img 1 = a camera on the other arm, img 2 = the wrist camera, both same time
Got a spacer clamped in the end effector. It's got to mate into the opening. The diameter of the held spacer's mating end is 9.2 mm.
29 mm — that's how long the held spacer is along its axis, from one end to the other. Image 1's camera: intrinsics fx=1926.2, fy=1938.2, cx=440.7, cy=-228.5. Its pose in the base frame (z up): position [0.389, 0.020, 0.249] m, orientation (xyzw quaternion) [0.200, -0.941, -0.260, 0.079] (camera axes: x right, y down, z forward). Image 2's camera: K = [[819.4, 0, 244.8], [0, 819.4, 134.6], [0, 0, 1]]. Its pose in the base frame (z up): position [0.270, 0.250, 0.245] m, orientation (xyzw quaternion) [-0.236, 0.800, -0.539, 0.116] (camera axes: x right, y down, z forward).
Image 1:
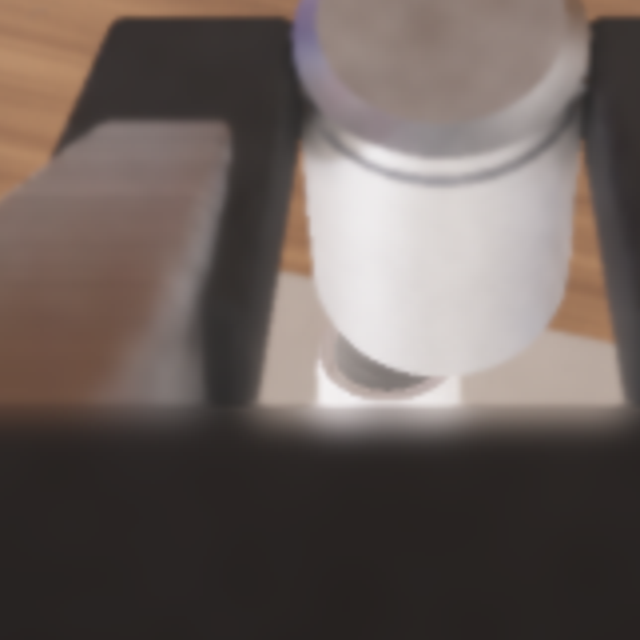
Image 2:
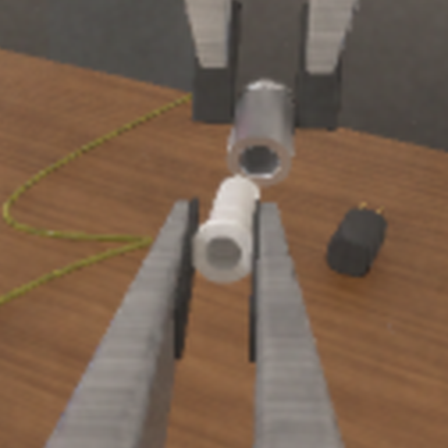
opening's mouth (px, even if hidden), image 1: (441, 256)
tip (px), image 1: (388, 350)
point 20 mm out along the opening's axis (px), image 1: (441, 407)
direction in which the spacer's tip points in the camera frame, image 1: [0.00, -0.90, -0.44]
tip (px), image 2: (239, 195)
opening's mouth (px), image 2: (258, 161)
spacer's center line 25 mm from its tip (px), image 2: (225, 243)
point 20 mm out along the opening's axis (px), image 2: (250, 221)
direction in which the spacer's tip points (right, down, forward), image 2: [0.10, -0.30, 0.95]
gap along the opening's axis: 0.0121 m
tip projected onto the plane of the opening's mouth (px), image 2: (244, 161)
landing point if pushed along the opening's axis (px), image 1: (384, 254)
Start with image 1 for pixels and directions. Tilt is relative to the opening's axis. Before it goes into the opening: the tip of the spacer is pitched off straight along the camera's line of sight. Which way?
Away from the lens
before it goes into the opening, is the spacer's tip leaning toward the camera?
no
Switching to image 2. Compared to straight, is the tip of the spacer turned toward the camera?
No
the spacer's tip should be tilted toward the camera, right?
yes
